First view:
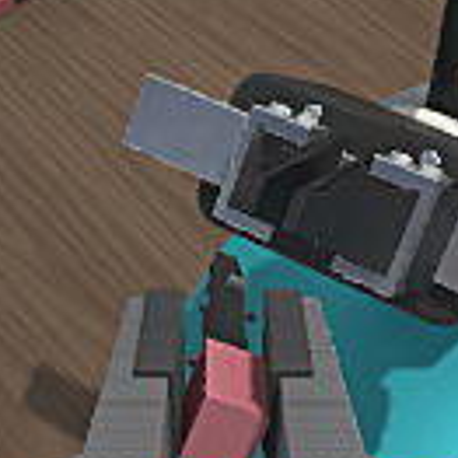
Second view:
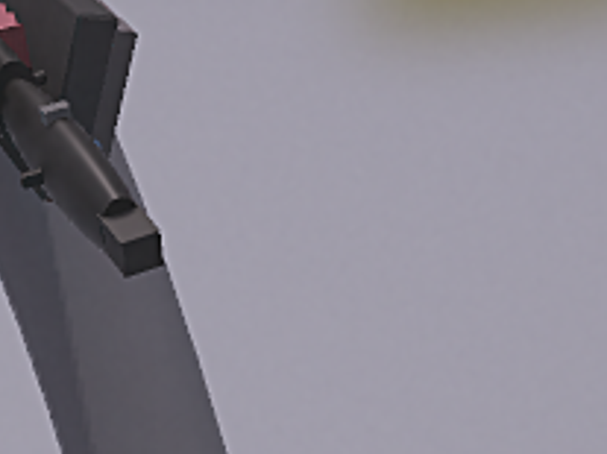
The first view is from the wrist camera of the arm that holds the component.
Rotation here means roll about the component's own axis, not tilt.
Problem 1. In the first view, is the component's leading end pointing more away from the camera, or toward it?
away

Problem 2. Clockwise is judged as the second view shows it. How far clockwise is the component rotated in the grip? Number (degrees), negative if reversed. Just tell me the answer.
-21

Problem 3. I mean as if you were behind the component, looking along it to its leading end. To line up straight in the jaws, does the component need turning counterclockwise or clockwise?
counterclockwise

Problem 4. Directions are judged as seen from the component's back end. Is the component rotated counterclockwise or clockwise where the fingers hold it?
clockwise

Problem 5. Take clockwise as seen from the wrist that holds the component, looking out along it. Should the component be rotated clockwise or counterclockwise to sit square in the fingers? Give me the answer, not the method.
counterclockwise
